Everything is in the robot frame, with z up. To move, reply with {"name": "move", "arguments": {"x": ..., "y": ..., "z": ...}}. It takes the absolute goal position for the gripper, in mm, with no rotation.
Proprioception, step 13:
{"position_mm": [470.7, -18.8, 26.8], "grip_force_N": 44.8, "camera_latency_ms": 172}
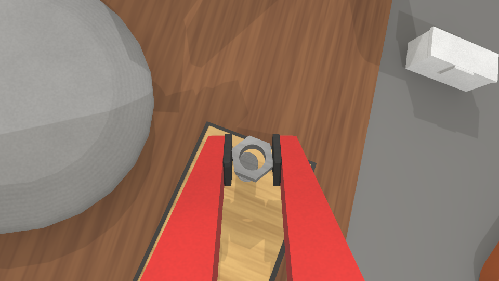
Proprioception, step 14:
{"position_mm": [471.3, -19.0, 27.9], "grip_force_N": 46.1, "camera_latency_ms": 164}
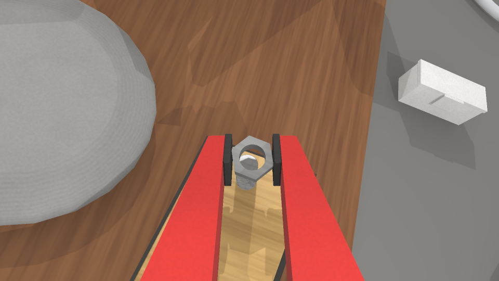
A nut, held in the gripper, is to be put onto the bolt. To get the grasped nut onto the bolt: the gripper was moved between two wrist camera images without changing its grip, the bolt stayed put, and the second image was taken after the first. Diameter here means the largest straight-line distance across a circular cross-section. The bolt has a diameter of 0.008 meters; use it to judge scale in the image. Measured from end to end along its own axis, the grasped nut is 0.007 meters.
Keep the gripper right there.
{"name": "move", "arguments": {"x": 471.3, "y": -19.0, "z": 27.9}}
